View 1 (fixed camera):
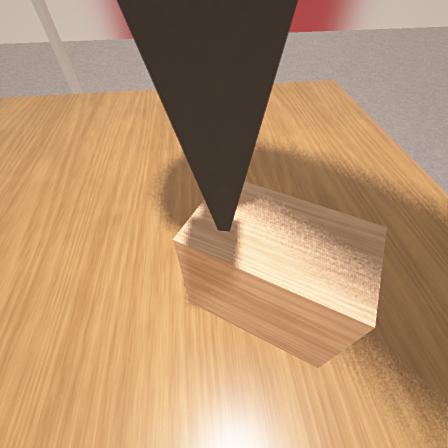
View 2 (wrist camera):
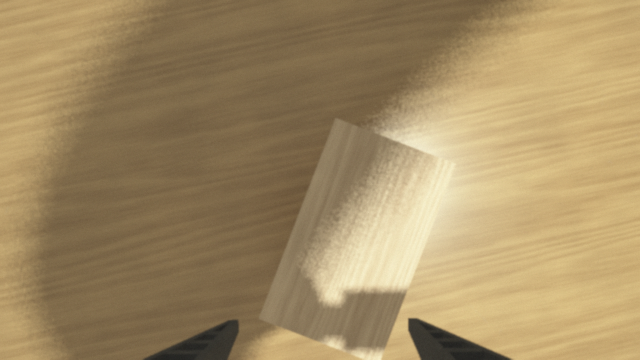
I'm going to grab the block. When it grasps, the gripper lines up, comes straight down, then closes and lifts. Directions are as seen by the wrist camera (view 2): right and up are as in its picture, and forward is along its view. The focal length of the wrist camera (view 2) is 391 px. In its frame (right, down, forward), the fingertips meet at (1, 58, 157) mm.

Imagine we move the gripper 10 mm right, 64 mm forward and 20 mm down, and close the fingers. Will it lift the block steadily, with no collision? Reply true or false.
false

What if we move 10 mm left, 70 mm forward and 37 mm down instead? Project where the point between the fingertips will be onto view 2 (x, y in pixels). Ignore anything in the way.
(305, 343)

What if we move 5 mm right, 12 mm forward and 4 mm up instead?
(333, 304)

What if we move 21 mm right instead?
(375, 325)
